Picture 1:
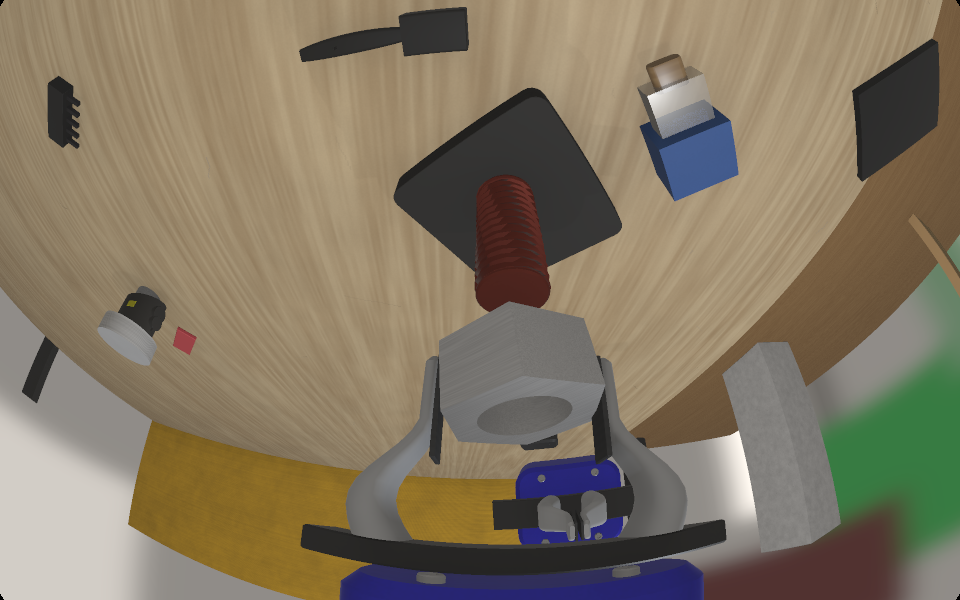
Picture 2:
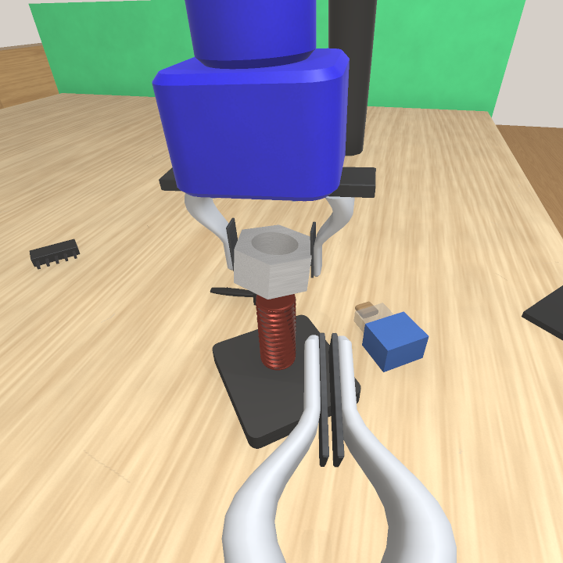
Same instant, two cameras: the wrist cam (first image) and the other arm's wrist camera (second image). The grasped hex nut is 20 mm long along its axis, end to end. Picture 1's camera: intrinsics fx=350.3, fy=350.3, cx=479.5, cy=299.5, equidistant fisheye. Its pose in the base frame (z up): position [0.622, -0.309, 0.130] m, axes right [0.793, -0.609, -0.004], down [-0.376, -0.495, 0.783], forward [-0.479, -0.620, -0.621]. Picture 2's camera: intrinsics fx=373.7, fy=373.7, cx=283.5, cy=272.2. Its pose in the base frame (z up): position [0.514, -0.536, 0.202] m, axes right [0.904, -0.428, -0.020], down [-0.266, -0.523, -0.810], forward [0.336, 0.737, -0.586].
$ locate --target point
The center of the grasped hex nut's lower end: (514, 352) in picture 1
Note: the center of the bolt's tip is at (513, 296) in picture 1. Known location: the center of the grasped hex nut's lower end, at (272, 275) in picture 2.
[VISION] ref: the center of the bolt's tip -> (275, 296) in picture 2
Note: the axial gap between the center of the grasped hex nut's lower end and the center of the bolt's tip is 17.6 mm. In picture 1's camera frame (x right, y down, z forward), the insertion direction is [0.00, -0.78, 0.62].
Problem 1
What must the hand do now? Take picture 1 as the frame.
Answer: Tilt the grasped hex nut's rear end 5° left and 4° away from the camera, pivoting on its leading end. Shift the grasped hex nut 1 mm right and 3 mm toward the camera. Then slide it straight on.
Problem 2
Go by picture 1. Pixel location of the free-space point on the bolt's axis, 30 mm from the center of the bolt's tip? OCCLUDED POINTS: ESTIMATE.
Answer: (518, 387)
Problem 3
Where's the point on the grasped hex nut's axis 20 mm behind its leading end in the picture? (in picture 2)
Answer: (274, 243)
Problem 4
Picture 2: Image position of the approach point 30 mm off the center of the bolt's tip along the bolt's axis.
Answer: (273, 253)
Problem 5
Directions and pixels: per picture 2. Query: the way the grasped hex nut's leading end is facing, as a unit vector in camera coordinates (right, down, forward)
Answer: [-0.08, 0.84, 0.54]
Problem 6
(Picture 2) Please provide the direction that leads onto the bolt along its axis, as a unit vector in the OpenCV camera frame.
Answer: [0.02, 0.81, 0.59]
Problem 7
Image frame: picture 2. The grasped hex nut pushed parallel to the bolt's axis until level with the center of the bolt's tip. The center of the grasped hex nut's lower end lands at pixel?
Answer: (273, 300)
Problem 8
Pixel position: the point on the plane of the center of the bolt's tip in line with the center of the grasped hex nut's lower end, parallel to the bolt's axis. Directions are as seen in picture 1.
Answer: (511, 303)
